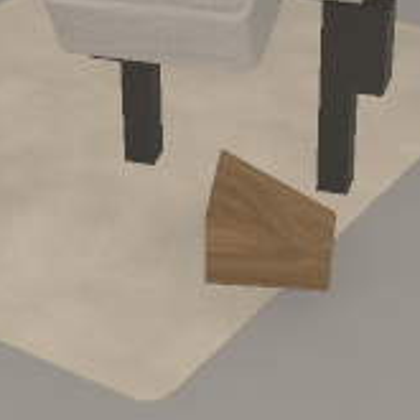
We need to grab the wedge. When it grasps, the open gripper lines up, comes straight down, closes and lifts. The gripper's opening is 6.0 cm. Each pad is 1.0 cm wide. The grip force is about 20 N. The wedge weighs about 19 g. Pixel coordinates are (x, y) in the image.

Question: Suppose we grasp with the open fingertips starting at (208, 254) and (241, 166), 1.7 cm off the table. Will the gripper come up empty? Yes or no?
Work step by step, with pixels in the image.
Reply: Way in: clear.
The fingers overlap it by 1.0 cm from their tips.
Width at the pads: 4.6 cm
Once gripped, the pads press on it head-on.
Weight: about 19 g
Center of mass: (256, 227), 1.2 cm horizontally from the middle of where it's gripped
The pads can hold that.
Answer: No
